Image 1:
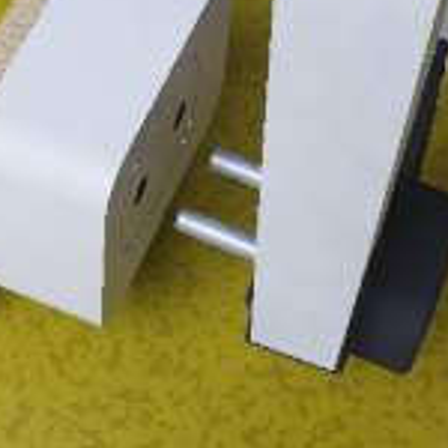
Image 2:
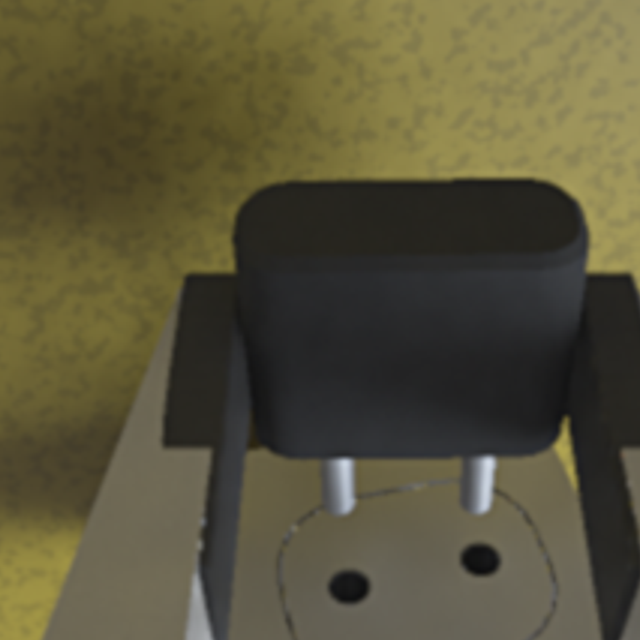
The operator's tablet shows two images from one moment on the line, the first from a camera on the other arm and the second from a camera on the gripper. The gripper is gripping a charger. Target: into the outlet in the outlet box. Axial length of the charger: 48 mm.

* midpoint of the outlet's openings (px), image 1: x=160, y=152
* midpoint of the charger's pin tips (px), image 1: x=195, y=186
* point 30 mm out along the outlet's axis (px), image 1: x=313, y=207
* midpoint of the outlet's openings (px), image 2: x=415, y=573
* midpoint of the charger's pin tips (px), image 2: x=406, y=504
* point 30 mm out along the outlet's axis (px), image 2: x=421, y=430
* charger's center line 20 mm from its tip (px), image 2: x=407, y=400
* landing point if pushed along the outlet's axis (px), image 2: x=405, y=536
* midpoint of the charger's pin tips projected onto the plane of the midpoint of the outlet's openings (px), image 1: x=158, y=173
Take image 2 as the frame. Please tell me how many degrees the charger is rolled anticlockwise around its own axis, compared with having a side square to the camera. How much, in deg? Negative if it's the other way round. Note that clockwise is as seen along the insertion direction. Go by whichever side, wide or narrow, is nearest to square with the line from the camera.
2
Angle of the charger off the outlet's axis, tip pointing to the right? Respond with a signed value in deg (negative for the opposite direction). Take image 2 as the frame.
1
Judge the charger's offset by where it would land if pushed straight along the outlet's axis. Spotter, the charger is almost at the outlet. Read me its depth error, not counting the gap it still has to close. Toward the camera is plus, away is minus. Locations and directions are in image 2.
-6.2 mm
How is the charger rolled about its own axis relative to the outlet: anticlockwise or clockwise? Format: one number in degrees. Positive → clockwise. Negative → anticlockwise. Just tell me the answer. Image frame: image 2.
13
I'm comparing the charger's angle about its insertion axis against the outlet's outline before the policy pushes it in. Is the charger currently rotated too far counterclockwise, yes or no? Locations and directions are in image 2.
No.
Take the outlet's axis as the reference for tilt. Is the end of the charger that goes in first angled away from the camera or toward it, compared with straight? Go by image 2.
toward
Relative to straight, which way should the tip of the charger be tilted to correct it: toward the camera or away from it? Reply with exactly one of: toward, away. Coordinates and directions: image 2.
away
